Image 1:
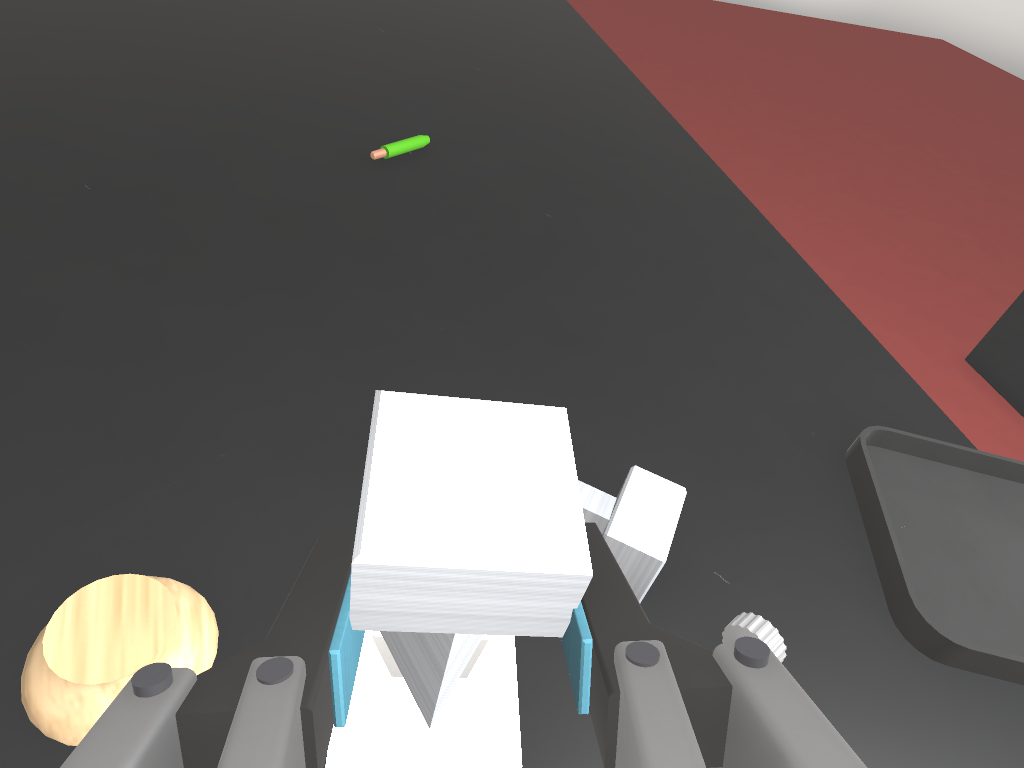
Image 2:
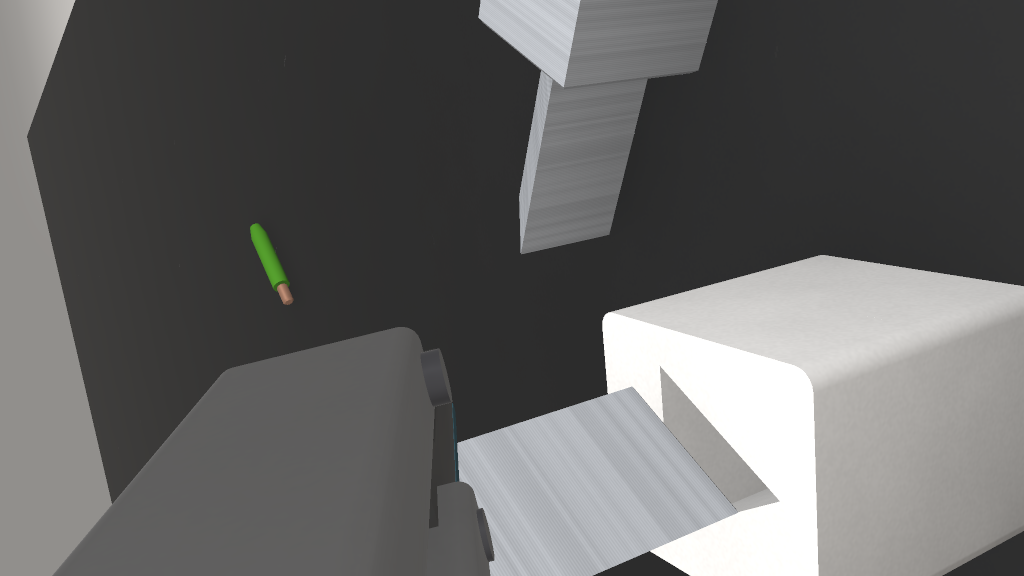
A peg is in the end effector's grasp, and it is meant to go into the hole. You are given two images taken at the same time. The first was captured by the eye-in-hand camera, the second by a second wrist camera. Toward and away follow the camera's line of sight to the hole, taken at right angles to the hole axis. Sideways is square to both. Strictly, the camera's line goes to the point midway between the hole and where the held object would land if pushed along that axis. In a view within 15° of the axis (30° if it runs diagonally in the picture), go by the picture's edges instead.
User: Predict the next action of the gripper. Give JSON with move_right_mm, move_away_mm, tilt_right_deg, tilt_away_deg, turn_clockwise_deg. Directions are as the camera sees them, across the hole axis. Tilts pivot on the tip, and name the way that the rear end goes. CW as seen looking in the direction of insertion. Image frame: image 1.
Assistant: {"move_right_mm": 0.1, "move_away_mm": 0.1, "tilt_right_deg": 0, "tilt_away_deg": 0, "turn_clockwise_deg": 0}

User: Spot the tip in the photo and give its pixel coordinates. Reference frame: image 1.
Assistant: (431, 661)

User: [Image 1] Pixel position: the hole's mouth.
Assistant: (429, 671)

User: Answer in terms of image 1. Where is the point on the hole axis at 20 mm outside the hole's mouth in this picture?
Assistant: (439, 631)

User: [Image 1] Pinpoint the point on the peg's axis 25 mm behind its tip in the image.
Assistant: (444, 605)

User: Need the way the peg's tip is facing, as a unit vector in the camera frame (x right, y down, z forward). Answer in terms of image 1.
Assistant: [-0.18, 0.72, 0.67]

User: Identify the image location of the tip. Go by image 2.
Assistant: (670, 477)

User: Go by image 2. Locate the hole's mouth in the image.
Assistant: (700, 465)

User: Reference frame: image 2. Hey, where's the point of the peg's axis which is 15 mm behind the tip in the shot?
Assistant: (589, 508)

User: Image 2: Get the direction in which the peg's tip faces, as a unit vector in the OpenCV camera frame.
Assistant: [0.85, -0.21, 0.48]

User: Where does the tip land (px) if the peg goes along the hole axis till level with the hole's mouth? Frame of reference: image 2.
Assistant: (700, 465)

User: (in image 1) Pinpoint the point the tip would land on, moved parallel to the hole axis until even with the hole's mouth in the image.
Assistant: (429, 672)
